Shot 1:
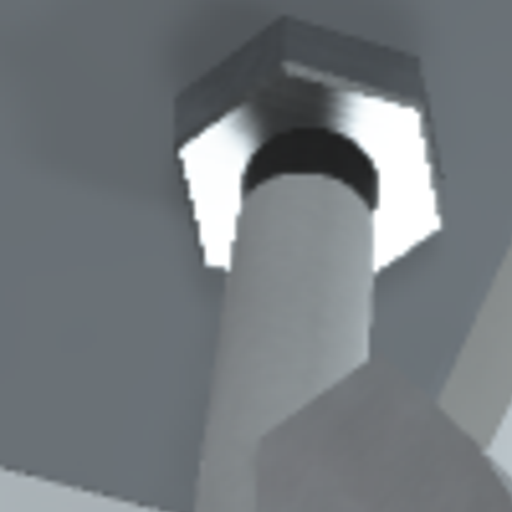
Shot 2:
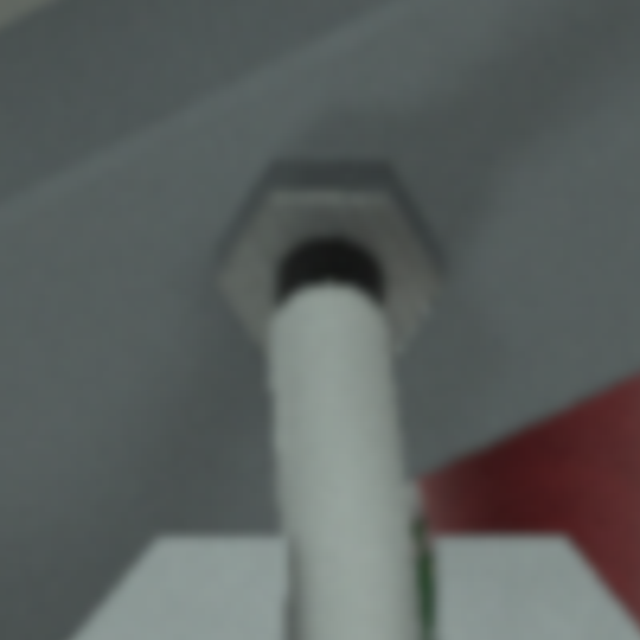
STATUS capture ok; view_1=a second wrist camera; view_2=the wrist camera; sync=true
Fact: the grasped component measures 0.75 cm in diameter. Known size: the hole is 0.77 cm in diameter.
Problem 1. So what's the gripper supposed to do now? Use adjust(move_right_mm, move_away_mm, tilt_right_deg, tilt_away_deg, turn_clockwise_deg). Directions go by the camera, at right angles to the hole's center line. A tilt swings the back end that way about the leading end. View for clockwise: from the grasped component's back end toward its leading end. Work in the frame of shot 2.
adjust(0.0, -0.6, -3, -3, 0)
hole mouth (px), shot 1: (310, 188)
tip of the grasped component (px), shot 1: (304, 234)
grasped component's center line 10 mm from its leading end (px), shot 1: (293, 342)
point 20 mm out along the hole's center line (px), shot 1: (316, 409)
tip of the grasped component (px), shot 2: (328, 335)
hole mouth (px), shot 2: (329, 287)
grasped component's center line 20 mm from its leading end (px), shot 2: (344, 522)
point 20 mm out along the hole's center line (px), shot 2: (329, 450)
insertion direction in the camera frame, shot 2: [-0.04, -0.54, 0.84]
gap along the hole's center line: 5.2 mm
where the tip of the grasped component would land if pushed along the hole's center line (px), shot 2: (328, 295)
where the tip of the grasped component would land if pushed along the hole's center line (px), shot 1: (303, 180)
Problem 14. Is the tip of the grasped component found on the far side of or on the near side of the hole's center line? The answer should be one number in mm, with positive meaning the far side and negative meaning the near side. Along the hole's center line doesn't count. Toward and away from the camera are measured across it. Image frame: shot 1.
-0.5
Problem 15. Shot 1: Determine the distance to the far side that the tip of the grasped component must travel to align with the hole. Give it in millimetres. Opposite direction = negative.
0.5
